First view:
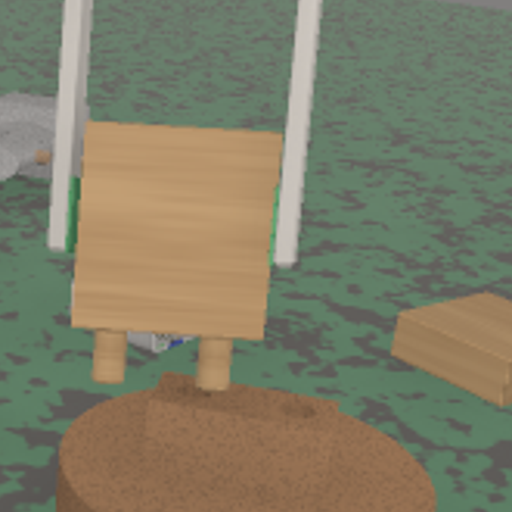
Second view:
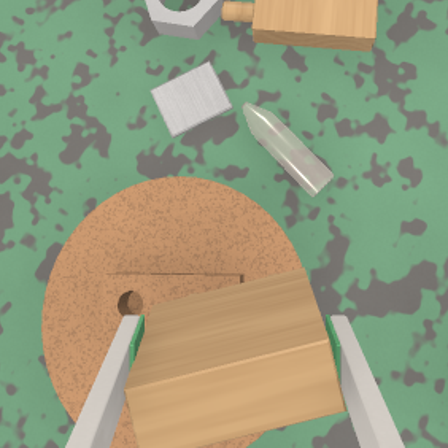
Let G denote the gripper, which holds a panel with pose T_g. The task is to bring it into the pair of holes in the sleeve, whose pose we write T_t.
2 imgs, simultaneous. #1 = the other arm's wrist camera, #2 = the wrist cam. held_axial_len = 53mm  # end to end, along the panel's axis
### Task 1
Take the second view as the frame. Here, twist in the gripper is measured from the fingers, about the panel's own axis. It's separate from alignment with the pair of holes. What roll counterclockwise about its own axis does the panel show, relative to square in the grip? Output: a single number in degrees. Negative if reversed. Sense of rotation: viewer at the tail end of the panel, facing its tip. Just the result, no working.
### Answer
14
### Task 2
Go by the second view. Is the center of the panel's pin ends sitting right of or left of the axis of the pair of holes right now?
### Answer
right
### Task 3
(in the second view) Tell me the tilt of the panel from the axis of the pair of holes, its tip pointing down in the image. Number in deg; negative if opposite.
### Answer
-17
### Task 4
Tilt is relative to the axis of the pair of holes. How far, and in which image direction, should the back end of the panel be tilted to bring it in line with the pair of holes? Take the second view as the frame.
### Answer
4° to the left
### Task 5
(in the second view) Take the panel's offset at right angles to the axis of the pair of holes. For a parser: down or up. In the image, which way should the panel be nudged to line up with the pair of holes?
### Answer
down
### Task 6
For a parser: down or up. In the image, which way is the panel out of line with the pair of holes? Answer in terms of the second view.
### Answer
up
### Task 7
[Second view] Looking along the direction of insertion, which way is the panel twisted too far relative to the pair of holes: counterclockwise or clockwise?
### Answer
counterclockwise
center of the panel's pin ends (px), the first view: (159, 386)
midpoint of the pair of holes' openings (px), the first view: (245, 400)
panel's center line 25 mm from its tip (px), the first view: (169, 267)
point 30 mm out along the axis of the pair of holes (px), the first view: (266, 264)
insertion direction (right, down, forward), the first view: [-0.05, 0.89, 0.45]
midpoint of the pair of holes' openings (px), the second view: (170, 305)
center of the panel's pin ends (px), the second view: (235, 295)
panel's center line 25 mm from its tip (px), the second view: (235, 335)
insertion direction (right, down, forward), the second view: [0.08, 0.30, 0.95]
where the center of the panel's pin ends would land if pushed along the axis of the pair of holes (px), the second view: (235, 295)
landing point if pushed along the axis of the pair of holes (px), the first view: (158, 390)
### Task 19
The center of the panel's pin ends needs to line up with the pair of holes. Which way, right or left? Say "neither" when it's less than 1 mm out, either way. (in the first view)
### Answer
right
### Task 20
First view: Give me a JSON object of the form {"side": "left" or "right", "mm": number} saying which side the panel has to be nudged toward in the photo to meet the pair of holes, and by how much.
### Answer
{"side": "right", "mm": 18.1}
